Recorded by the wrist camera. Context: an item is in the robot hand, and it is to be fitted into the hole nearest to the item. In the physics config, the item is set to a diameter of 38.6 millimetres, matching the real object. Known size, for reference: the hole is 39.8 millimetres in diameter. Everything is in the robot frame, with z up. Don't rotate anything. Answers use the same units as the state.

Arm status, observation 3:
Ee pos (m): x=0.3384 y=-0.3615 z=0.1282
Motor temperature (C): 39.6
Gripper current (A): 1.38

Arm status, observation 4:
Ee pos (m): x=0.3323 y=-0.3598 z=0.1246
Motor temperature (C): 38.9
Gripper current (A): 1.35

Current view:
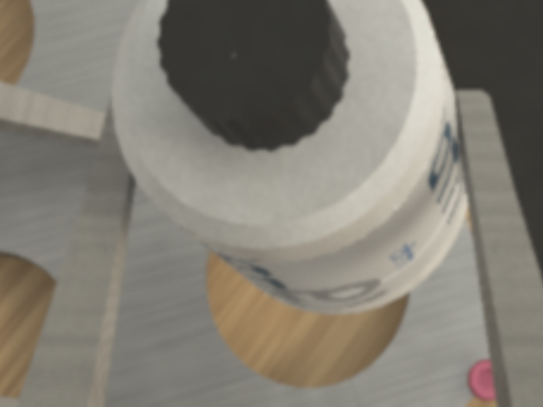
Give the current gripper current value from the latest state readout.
1.35 A
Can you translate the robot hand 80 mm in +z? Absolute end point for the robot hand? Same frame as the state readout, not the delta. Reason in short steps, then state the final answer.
Now at x=0.3323 y=-0.3598 z=0.1246
Move by x=0.0000 y=0.0000 z=0.0800
x: 0.3323 + 0.0000 = 0.3323
y: -0.3598 + 0.0000 = -0.3598
z: 0.1246 + 0.0800 = 0.2046
So: x=0.3323 y=-0.3598 z=0.2046
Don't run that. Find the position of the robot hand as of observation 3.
x=0.3384 y=-0.3615 z=0.1282
